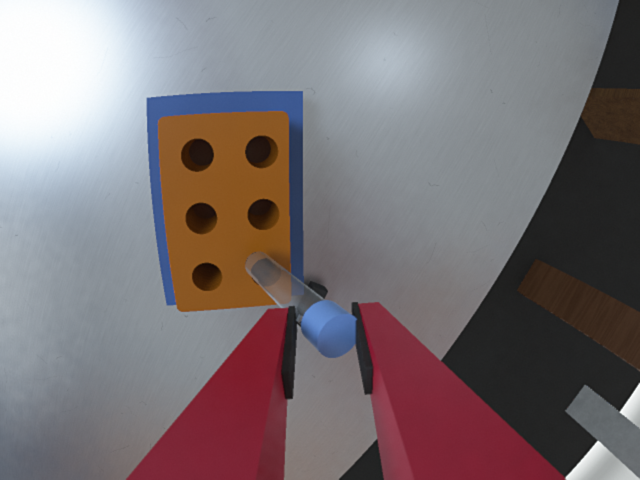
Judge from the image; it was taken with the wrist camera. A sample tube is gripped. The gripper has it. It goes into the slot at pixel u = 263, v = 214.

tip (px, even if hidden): [257, 263]
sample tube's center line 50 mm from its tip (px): [299, 301]
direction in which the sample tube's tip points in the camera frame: [-0.48, -0.24, 0.84]
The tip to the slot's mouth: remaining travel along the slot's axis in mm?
Can't tell exactly from nearly end-on: probably 7 to 27 mm. A side view would settle it.
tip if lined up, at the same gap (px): [265, 218]
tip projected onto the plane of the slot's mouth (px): [255, 257]
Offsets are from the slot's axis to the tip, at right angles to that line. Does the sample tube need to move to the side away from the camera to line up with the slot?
No
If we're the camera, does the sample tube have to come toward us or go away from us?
toward us
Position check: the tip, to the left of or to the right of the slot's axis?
left
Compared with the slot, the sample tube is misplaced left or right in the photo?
Left
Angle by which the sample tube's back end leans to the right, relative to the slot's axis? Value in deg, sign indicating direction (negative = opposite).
15
